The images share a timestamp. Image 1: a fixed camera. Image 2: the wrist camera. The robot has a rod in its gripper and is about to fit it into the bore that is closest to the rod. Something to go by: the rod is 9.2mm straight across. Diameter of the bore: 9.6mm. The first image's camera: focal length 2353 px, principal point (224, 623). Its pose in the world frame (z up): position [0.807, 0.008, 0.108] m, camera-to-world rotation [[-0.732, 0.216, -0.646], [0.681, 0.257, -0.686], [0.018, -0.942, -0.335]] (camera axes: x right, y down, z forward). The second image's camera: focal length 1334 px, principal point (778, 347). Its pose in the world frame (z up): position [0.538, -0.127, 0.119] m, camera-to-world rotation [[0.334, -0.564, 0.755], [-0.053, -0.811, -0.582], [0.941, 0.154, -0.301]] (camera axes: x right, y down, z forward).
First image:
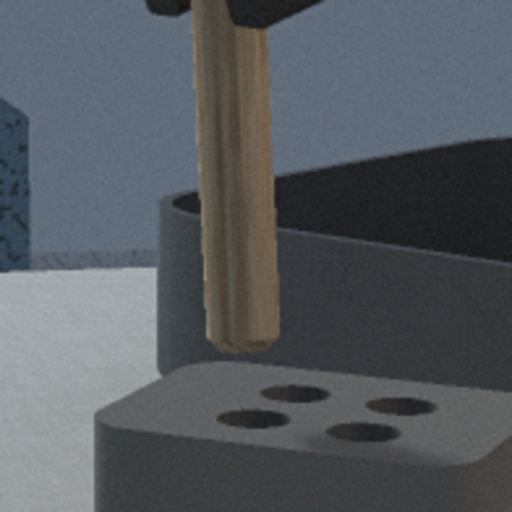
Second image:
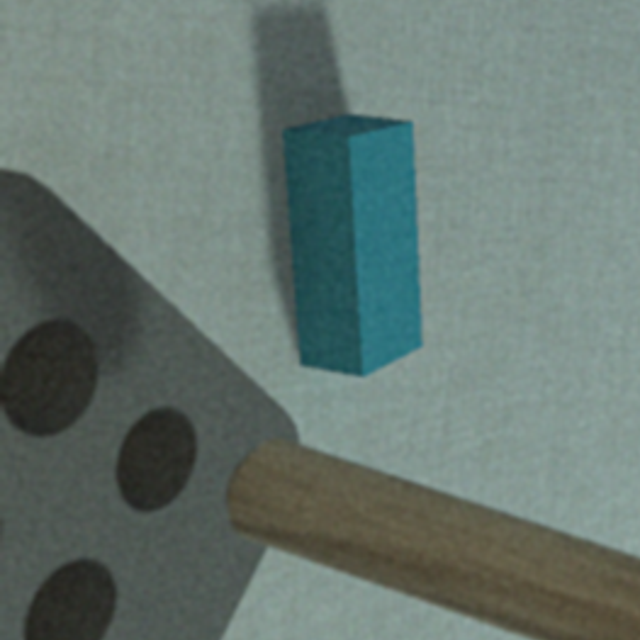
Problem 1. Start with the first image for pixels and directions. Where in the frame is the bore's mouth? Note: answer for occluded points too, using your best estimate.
(253, 418)
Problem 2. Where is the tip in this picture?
(244, 349)
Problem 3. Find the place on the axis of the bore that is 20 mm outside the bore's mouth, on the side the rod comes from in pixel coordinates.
(257, 263)
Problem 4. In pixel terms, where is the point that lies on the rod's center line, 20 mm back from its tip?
(237, 190)
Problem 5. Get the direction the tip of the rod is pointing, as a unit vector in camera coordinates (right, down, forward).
[0.05, 0.97, 0.24]
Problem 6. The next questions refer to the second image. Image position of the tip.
(249, 482)
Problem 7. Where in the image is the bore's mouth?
(158, 459)
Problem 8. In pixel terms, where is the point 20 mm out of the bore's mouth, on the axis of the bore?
(346, 501)
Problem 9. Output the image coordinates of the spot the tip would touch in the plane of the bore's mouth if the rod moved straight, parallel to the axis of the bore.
(168, 464)
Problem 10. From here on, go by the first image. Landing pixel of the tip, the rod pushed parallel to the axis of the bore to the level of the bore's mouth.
(242, 417)
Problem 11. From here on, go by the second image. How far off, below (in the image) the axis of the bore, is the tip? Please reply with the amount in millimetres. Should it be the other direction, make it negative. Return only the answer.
0
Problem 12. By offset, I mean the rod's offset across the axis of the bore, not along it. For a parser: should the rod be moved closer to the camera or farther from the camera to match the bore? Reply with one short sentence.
It should be moved closer to the camera.
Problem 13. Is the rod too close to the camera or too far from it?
Too far
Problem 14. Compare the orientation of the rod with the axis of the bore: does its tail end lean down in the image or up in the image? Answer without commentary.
down
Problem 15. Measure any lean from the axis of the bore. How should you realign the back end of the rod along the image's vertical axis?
Tilt it up
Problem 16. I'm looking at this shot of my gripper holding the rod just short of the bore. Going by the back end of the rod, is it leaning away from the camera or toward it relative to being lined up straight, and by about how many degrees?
Away from the camera, 4°
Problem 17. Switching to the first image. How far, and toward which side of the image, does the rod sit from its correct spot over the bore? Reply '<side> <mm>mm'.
left 1mm
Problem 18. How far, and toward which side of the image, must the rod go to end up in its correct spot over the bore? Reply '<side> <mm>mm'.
right 1mm
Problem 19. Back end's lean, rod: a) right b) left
b
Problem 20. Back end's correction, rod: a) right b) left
a
